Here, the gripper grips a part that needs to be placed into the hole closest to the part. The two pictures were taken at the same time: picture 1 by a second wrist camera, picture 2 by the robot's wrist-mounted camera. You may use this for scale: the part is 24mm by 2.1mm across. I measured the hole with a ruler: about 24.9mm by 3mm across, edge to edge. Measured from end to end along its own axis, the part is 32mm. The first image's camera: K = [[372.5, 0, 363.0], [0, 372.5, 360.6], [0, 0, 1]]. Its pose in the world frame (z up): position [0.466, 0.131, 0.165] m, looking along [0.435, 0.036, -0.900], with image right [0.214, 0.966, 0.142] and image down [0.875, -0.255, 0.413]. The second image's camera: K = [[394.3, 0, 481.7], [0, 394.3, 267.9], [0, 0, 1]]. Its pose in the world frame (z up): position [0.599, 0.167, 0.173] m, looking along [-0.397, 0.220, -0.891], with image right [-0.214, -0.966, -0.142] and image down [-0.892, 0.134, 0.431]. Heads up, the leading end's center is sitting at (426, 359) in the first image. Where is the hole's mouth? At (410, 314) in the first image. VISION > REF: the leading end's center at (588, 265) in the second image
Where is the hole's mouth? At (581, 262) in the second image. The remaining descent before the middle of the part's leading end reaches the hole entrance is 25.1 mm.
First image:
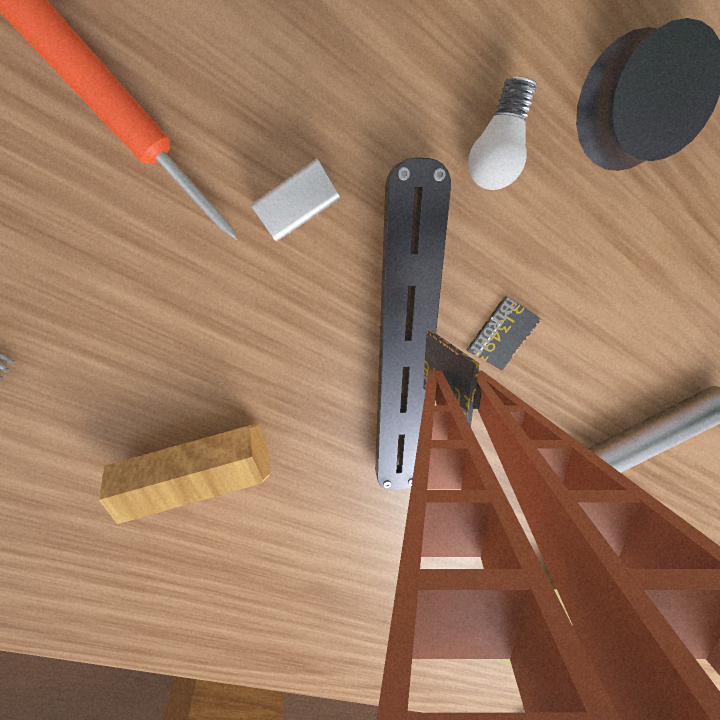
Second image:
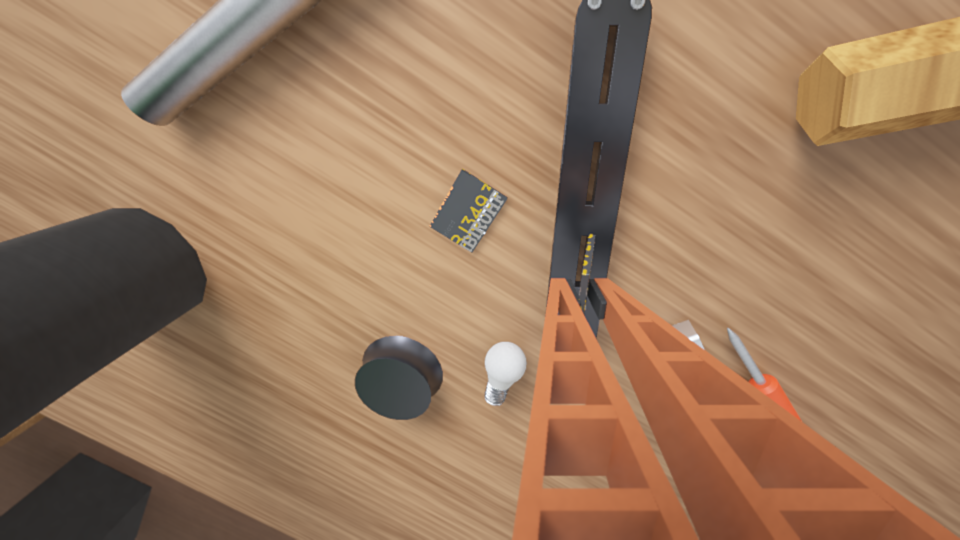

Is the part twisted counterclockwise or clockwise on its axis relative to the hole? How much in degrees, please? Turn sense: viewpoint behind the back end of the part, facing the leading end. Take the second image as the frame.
counterclockwise, 1°
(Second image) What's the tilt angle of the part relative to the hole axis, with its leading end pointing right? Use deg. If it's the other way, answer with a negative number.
9
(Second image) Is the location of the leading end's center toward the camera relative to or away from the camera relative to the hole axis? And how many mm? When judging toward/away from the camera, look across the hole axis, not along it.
toward, 10.4 mm
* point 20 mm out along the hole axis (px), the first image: (423, 329)
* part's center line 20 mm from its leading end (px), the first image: (452, 382)
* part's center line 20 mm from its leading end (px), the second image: (584, 290)
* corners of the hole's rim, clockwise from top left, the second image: (581, 235), (588, 236), (581, 288), (574, 287)
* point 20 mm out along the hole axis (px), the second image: (585, 284)
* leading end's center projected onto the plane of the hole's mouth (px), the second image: (582, 239)
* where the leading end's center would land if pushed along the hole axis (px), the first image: (410, 336)
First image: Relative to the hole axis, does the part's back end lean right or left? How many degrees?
right, 9°
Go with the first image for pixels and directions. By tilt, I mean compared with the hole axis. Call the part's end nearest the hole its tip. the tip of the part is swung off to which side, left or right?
left
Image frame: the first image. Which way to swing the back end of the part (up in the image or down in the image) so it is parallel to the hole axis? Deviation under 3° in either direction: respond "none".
none
